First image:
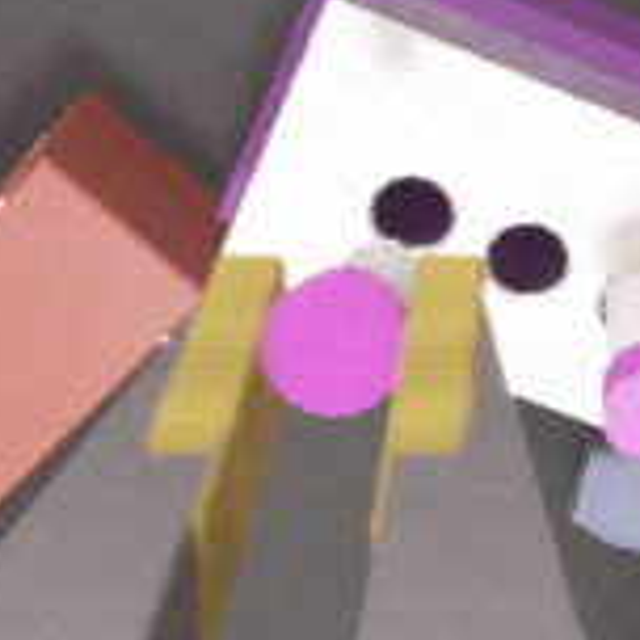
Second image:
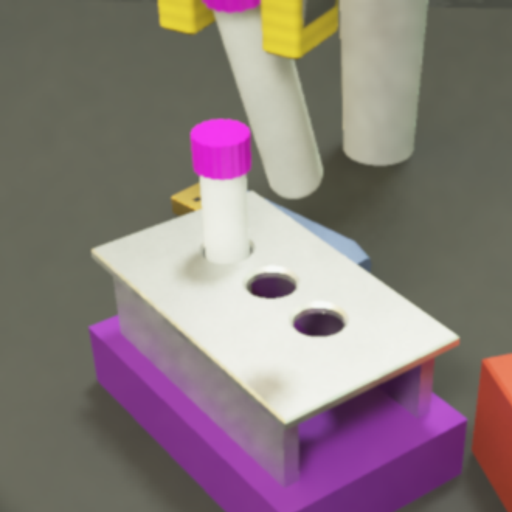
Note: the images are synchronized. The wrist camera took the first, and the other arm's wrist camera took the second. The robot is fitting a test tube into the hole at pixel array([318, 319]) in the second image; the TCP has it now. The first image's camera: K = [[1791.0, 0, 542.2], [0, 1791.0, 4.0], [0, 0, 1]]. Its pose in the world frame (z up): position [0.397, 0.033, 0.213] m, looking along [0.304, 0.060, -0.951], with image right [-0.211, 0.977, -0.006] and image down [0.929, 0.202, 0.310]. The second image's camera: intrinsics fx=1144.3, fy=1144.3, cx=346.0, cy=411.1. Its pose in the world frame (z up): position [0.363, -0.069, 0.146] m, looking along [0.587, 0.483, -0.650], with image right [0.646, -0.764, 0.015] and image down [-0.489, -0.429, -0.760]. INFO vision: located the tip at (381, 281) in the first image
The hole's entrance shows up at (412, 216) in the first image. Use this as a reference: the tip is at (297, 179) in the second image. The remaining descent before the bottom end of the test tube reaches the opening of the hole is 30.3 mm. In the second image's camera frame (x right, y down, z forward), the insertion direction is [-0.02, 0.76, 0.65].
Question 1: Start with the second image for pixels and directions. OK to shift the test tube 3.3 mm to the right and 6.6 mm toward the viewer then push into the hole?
No. That move goes the wrong way. Tilt the test tube's back end 11° to the right and 18° away from the viewer, pivoting on its tip. Move the test tube 3.3 mm to the right and 6.6 mm away from the viewer. Then guide it straight in.
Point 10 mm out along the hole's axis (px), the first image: (405, 256)
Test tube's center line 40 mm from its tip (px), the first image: (336, 341)
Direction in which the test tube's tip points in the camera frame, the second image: [0.17, 0.51, 0.84]
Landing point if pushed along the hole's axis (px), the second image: (299, 343)
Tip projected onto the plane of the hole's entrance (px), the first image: (406, 154)

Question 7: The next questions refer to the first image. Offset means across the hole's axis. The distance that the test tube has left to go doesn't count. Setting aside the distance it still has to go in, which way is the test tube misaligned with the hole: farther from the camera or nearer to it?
Nearer

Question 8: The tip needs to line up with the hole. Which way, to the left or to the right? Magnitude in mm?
Right, 1.9 mm

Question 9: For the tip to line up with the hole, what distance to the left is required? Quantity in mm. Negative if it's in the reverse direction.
-1.9
